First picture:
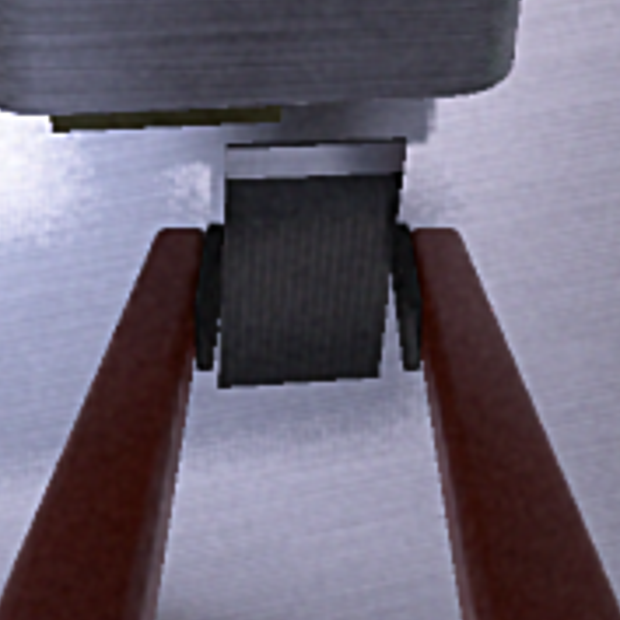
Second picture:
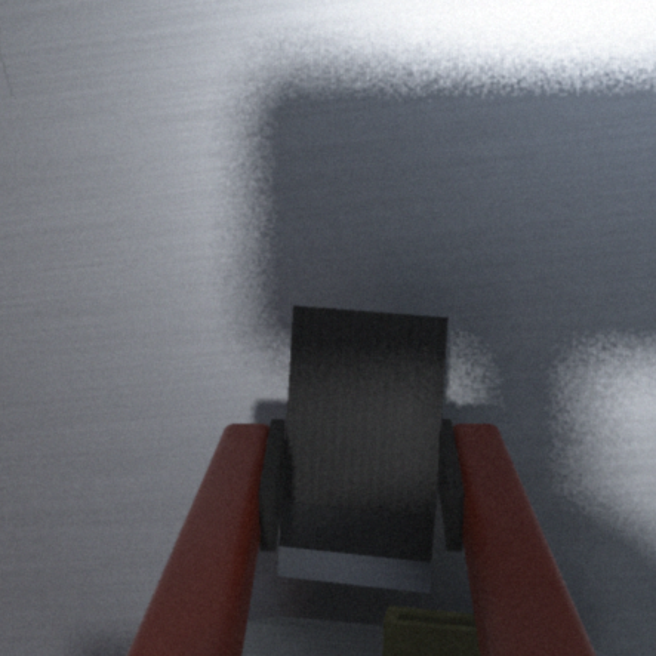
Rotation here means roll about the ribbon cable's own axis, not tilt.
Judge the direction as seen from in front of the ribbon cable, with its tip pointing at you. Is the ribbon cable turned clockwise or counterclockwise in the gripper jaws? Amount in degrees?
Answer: Counterclockwise, 9°

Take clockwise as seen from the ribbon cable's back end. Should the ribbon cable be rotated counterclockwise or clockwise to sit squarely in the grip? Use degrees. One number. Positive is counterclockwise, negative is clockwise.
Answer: 9

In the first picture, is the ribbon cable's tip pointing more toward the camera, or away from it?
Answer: Toward
